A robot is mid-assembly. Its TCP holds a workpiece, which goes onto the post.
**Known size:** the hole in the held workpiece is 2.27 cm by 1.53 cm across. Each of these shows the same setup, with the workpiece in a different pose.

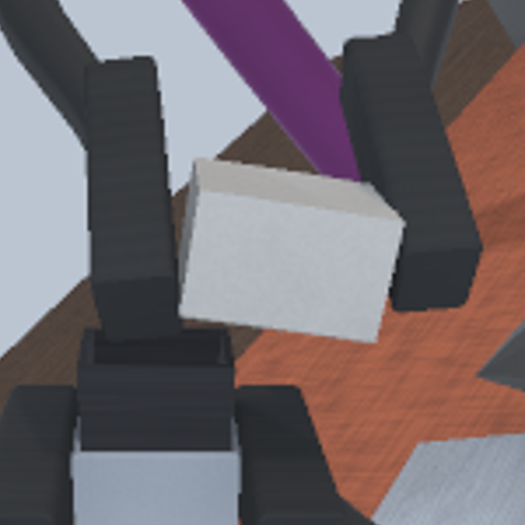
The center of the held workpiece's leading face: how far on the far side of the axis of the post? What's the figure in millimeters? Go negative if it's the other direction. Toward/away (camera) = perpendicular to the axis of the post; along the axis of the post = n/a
-0.8
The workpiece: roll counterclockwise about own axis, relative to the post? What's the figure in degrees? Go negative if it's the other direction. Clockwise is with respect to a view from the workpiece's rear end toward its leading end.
0
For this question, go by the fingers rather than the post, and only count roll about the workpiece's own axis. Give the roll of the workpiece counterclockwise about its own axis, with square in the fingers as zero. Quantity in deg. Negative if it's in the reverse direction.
0
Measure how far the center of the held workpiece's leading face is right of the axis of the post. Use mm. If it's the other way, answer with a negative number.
15.6
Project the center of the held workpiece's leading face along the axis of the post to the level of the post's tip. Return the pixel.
(268, 351)
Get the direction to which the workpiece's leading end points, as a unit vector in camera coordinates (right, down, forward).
[-0.14, 0.87, 0.48]
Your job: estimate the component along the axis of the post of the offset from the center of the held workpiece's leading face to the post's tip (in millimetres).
7.0

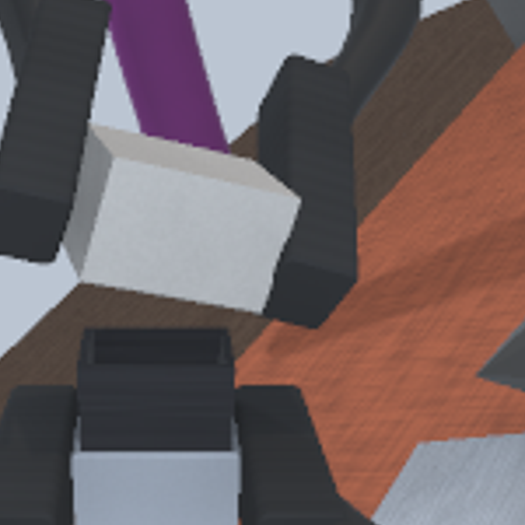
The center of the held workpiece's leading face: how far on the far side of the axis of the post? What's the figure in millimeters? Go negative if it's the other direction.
2.6
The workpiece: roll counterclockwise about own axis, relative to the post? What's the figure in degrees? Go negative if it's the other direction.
15
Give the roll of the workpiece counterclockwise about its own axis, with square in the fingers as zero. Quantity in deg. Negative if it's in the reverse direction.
10
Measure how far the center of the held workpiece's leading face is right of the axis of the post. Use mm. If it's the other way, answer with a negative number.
0.0
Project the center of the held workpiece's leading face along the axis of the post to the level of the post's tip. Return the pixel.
(155, 339)
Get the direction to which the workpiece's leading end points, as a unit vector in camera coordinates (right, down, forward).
[-0.28, 0.85, 0.45]
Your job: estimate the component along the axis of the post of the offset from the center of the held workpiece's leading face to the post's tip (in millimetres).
10.0
